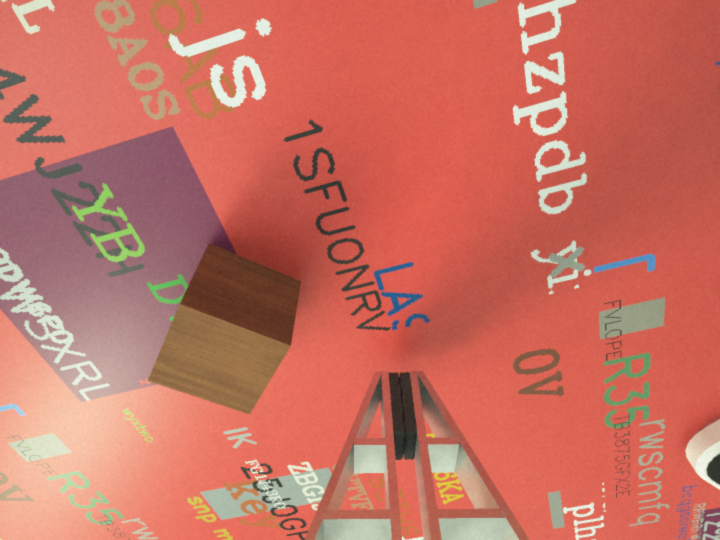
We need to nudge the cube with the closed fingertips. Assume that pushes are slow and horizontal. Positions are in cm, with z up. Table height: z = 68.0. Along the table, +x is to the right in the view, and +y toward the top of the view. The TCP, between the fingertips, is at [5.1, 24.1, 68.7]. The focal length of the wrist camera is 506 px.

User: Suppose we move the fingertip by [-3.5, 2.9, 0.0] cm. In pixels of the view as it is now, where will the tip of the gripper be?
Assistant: [235, 285]

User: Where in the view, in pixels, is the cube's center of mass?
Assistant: [229, 327]

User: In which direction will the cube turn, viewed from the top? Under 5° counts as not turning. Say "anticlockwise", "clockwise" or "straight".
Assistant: anticlockwise
